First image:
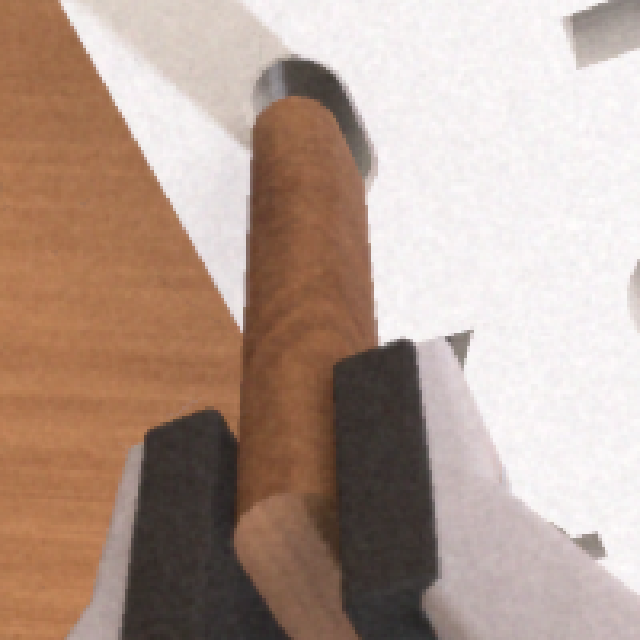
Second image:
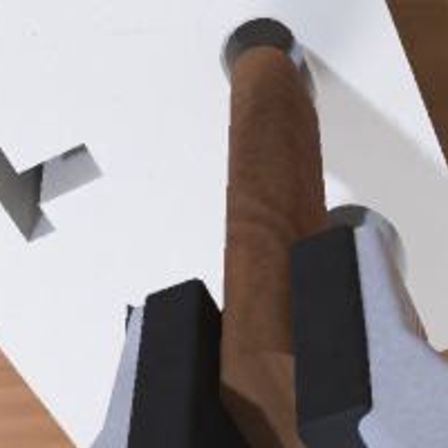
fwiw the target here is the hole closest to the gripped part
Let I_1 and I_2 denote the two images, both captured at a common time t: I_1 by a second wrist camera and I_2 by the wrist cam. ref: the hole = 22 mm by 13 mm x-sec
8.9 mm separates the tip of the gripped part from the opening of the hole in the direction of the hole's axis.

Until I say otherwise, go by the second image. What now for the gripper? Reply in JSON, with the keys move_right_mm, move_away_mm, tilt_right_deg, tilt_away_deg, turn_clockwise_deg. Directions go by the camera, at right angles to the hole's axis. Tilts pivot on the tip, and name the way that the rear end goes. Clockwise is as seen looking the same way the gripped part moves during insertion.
{"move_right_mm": 0.5, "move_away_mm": -0.1, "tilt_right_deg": 6, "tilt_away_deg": -1, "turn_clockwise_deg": 0}

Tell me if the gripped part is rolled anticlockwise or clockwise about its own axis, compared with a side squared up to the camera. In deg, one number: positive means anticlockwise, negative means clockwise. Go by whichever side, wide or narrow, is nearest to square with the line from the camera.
+22
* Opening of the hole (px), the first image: (311,135)
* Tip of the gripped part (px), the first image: (309,167)
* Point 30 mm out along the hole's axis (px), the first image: (290,256)
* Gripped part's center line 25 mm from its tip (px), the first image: (311,266)
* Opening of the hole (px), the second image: (272,77)
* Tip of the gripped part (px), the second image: (275,100)
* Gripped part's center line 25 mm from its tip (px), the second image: (277,177)
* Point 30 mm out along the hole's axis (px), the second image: (293,157)
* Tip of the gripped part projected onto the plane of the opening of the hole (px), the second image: (269,78)
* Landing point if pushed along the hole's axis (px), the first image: (314,134)

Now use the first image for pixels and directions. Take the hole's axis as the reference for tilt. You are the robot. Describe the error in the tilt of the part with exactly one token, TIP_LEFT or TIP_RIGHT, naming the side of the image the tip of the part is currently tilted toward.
TIP_LEFT

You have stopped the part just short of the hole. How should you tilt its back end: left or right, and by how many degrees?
Left, 5°
